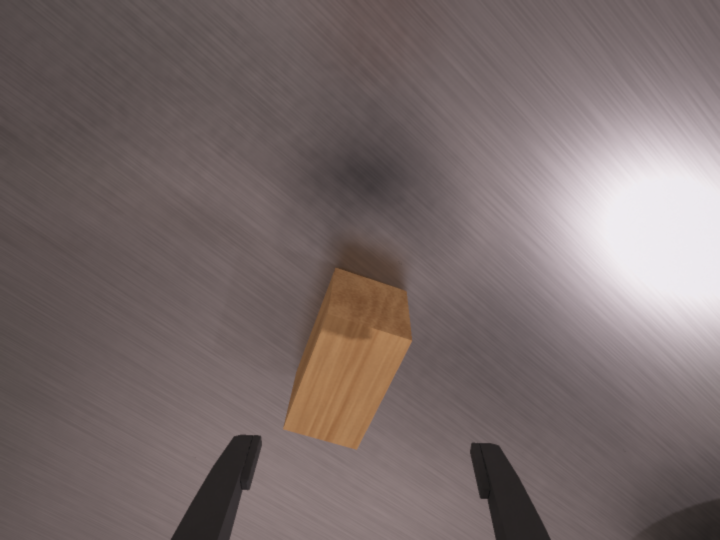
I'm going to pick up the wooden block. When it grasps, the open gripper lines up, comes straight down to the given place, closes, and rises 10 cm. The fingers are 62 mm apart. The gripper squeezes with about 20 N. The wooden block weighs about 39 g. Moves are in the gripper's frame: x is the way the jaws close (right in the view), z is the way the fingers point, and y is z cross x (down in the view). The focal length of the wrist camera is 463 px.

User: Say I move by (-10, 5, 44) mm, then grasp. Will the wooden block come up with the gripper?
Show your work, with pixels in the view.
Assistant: Open fingertips: (261, 357) and (421, 362)
Their height above the table: 26 mm
Way in: clear.
The fingers overlap it by 9 mm from their tips.
Width at the pads: 33 mm
Once gripped, the pads press on it about 15° from head-on.
Weight: about 39 g
Center of mass: (346, 358), 6 mm horizontally from the middle of where it's gripped
The pads can hold that.
Answer: Yes

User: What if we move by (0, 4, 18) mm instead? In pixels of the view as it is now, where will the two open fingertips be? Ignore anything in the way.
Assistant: (274, 405) and (459, 411)

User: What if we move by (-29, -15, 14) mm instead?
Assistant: (177, 366) and (374, 372)

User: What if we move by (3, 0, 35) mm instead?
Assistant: (290, 364) and (461, 370)

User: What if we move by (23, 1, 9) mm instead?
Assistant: (340, 421) and (537, 428)

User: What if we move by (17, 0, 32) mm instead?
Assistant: (328, 369) and (501, 375)

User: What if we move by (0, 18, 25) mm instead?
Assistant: (281, 419) and (451, 425)
